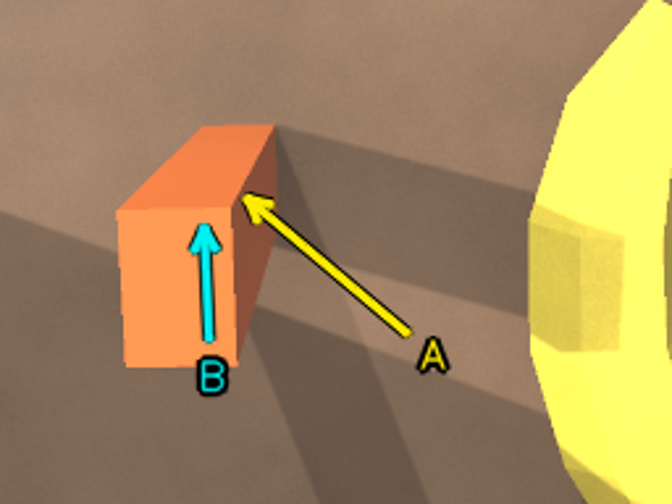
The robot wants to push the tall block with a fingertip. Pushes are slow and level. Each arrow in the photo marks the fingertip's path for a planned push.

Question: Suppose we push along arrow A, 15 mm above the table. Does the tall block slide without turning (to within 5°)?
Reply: No.
